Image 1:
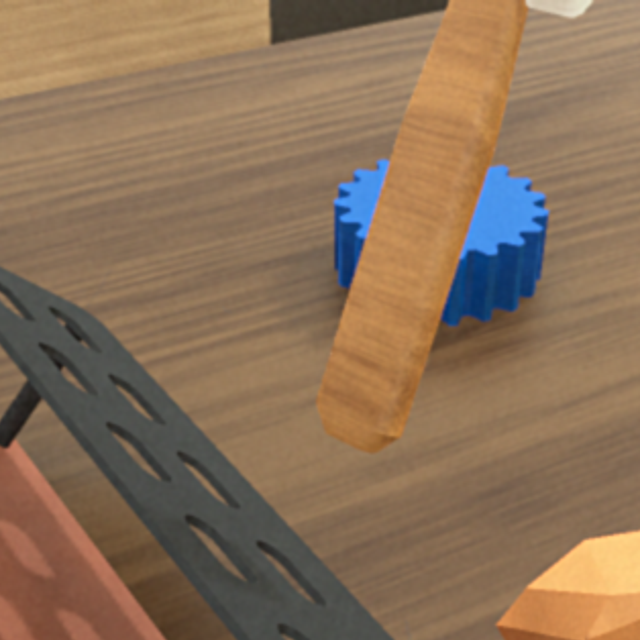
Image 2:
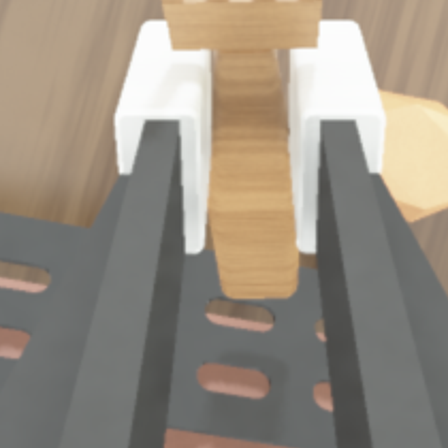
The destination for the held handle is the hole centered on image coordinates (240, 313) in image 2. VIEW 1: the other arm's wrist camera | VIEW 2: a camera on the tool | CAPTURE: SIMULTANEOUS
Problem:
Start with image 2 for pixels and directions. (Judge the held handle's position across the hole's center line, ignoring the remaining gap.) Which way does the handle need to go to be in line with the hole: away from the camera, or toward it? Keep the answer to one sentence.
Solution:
It needs to go away from the camera.
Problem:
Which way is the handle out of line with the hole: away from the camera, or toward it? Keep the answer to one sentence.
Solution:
It is out of line toward the camera.
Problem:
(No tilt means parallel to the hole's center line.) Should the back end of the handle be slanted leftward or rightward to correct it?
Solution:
It should be slanted rightward.
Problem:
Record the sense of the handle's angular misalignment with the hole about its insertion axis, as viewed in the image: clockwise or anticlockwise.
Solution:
anticlockwise
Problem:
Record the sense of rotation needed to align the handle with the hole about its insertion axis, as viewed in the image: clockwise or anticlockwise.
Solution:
clockwise
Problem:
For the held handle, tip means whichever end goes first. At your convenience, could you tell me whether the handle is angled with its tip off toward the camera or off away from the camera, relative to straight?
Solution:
Away
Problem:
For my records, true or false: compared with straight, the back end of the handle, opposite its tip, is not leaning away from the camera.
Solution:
True
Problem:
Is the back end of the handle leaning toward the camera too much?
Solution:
Yes
